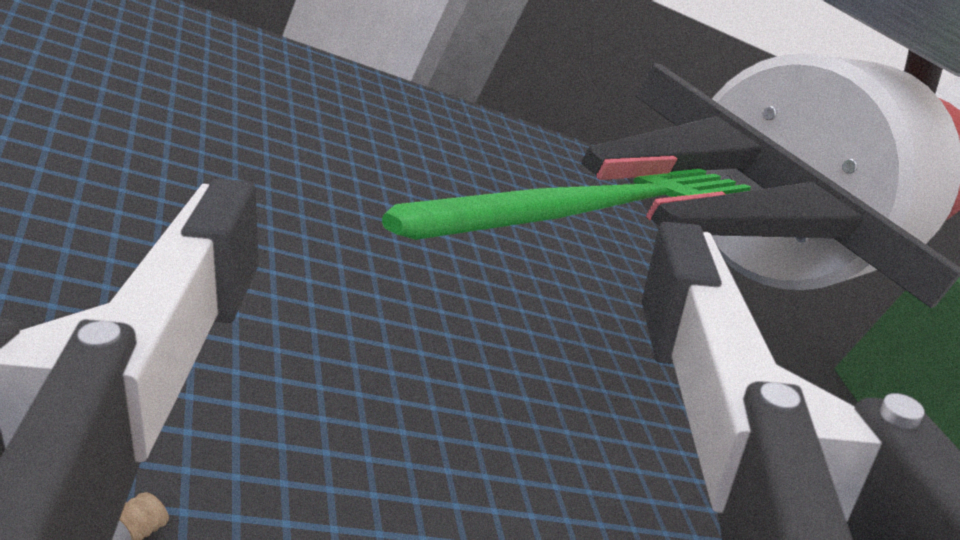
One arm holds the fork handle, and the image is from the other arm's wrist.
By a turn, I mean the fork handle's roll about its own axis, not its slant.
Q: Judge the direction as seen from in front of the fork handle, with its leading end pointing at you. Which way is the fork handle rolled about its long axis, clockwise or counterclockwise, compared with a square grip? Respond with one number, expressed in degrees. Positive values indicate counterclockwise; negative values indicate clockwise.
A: +16.0
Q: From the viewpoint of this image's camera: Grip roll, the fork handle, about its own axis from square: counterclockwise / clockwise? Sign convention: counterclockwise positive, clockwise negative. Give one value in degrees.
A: +16.0
